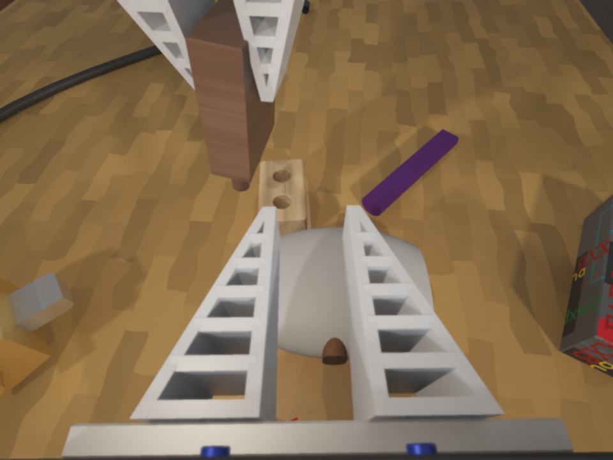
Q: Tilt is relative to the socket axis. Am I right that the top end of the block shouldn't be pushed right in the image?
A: Yes
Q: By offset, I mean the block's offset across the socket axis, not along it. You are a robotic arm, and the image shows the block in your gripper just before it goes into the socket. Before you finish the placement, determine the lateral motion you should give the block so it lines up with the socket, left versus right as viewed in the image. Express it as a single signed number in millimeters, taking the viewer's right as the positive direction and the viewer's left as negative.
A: +15.0 mm
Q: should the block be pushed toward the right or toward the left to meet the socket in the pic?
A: toward the right
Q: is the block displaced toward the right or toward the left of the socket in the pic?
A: toward the left
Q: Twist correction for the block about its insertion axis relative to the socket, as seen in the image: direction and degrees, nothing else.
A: counterclockwise 15°
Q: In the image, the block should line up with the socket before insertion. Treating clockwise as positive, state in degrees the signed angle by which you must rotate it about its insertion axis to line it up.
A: -15°
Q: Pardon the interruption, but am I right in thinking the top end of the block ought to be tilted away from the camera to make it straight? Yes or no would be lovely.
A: Yes
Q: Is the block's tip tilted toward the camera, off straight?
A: No.
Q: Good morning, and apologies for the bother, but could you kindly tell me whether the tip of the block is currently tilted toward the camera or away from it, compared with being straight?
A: Away
